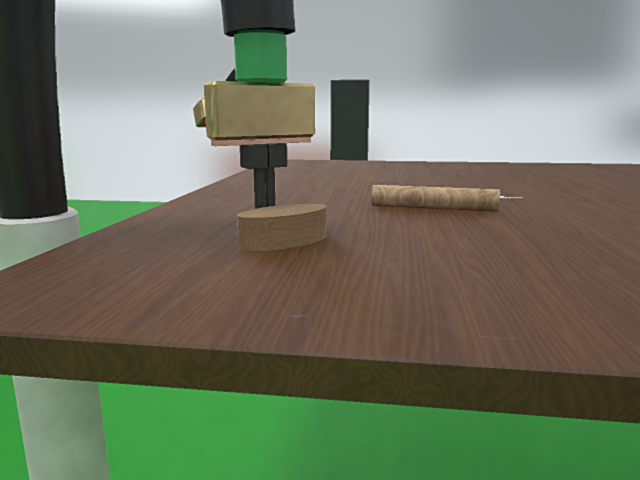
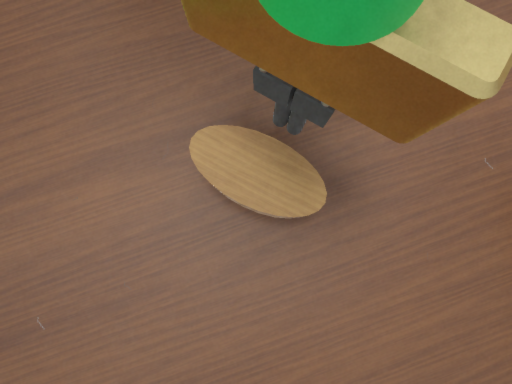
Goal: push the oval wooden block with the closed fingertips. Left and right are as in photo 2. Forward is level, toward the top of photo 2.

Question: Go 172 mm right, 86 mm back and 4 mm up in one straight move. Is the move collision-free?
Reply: Yes.
